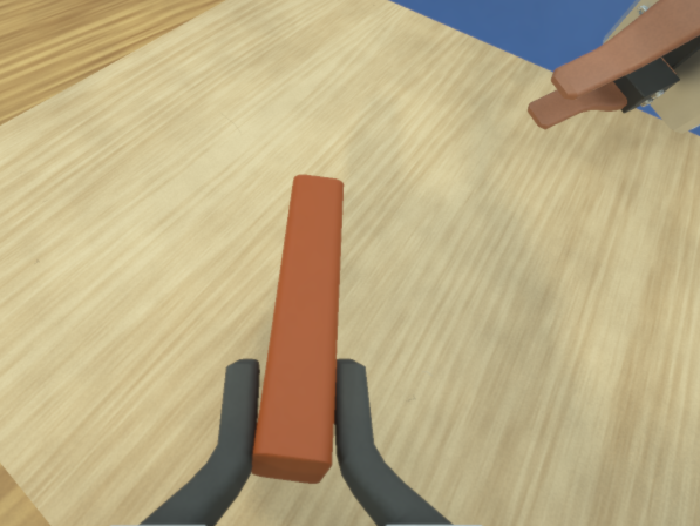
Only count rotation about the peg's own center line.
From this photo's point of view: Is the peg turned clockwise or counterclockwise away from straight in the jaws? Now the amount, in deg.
5° clockwise
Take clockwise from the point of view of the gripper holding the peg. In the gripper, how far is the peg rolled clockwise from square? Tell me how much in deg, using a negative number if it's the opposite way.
5
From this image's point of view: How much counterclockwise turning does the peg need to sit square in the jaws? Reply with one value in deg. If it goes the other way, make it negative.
5
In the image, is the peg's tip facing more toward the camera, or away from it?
away
